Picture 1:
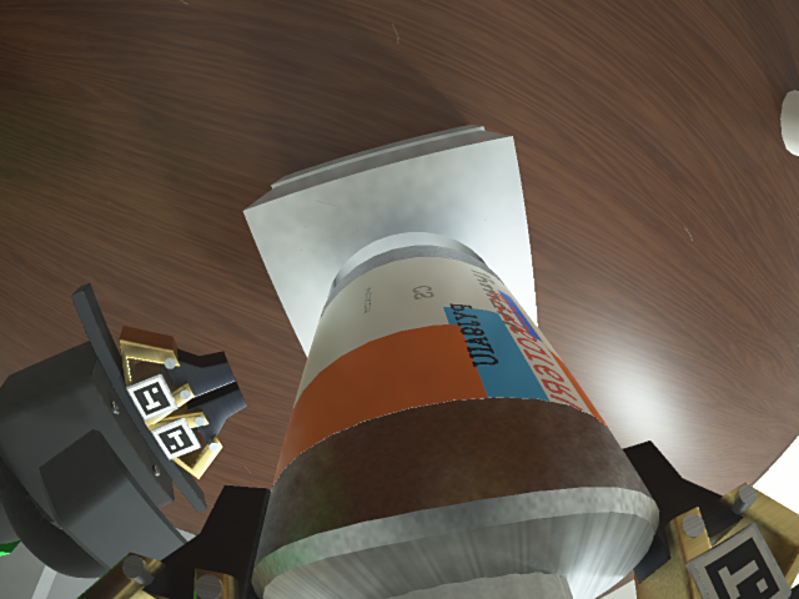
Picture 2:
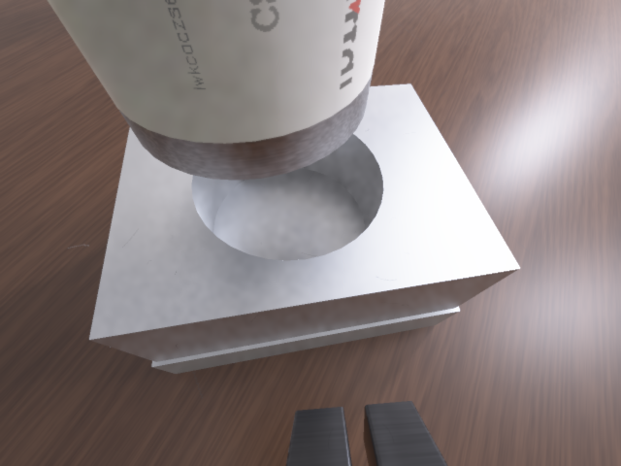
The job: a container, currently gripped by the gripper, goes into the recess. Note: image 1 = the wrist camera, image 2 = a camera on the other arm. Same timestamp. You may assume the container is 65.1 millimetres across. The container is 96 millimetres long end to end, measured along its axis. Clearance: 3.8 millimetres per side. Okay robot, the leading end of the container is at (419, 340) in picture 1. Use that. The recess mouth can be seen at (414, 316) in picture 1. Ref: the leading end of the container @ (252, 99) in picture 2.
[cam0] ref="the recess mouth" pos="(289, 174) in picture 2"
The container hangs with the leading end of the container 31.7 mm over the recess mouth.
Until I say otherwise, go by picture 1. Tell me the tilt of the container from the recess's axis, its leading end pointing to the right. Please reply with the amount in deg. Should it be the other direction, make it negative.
-0.7

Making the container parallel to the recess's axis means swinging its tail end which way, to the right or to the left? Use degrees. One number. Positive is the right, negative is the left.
-0.7

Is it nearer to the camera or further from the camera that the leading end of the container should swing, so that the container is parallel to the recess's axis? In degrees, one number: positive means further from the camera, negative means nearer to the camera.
-3.4

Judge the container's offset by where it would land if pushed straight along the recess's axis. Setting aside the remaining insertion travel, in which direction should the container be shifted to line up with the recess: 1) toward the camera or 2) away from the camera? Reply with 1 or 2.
2

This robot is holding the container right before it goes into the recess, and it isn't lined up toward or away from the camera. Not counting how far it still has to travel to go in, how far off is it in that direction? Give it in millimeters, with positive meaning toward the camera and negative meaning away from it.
+10.2 mm
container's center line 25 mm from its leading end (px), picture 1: (428, 389)
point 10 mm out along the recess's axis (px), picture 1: (416, 330)
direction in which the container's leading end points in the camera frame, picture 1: [-0.05, -0.39, 0.92]
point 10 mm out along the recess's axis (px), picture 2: (289, 155)
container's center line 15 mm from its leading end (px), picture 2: (241, 43)
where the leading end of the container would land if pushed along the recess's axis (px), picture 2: (262, 174)
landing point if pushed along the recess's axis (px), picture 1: (412, 295)
